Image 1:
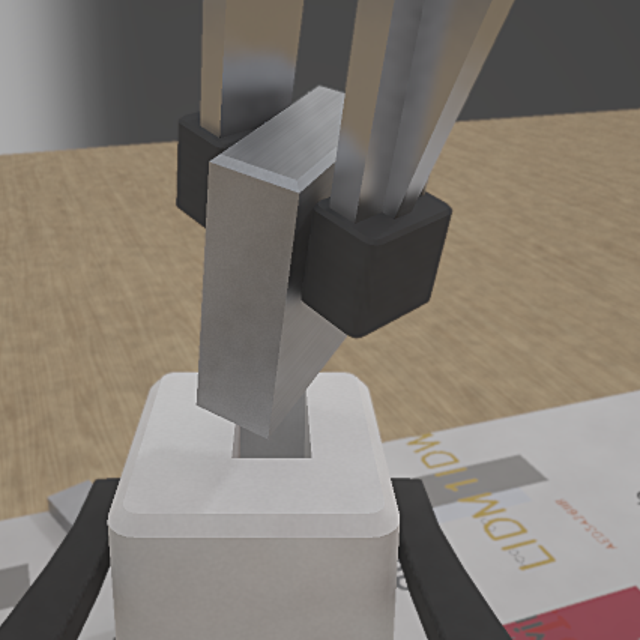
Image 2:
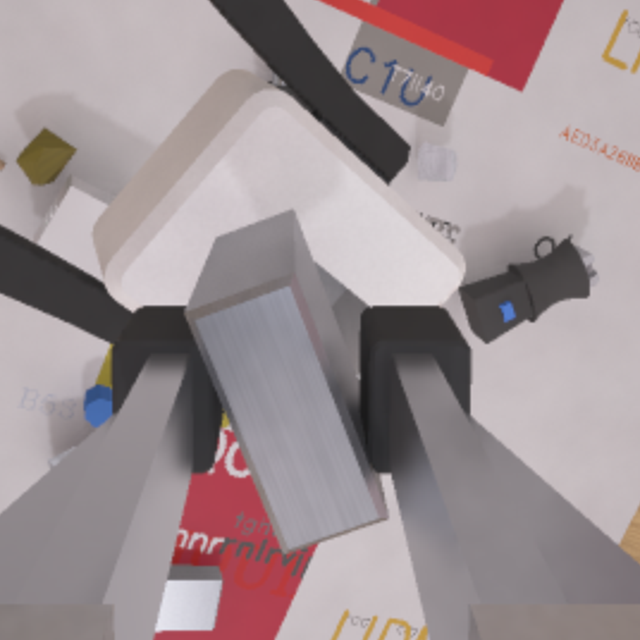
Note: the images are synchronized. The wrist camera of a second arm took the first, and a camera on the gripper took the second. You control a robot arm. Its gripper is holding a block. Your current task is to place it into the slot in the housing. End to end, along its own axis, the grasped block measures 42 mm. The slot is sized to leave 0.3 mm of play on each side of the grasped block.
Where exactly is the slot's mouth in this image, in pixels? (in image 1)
(272, 414)
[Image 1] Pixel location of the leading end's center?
(278, 370)
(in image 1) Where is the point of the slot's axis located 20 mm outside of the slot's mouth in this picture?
(272, 308)
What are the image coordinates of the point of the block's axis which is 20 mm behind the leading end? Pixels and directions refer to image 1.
(291, 268)
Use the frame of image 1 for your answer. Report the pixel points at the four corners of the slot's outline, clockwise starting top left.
(239, 378), (305, 378), (311, 458), (231, 458)
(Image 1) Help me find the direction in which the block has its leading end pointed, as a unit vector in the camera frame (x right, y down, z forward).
[-0.09, 0.82, 0.57]
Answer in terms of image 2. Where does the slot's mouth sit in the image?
(315, 310)
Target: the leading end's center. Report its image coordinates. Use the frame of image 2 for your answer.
(289, 311)
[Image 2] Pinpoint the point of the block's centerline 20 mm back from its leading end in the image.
(289, 353)
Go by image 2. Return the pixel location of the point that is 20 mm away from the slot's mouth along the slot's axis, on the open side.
(357, 362)
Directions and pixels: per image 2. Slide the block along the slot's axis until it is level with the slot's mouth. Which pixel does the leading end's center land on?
(266, 279)
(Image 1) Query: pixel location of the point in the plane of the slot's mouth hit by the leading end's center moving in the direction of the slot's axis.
(278, 444)
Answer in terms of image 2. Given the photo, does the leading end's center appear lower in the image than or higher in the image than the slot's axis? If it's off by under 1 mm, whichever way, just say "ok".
Higher
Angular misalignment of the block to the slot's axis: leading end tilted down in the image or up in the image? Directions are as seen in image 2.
Down
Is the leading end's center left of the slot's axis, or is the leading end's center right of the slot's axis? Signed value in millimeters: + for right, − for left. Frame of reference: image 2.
-8.4
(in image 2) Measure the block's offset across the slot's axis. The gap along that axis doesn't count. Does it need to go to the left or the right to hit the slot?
right
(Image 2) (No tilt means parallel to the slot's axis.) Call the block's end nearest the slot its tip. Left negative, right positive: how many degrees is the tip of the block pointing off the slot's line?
16°
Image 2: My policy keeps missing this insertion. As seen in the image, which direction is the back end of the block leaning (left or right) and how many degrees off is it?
Left, 16 degrees
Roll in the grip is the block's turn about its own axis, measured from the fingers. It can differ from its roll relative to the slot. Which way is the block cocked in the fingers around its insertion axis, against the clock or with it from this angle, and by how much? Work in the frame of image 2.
Against the clock, 21°
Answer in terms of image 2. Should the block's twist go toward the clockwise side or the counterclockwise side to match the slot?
counterclockwise
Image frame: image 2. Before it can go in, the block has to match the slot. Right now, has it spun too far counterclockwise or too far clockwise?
clockwise
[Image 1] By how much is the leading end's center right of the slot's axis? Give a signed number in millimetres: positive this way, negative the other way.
1.0
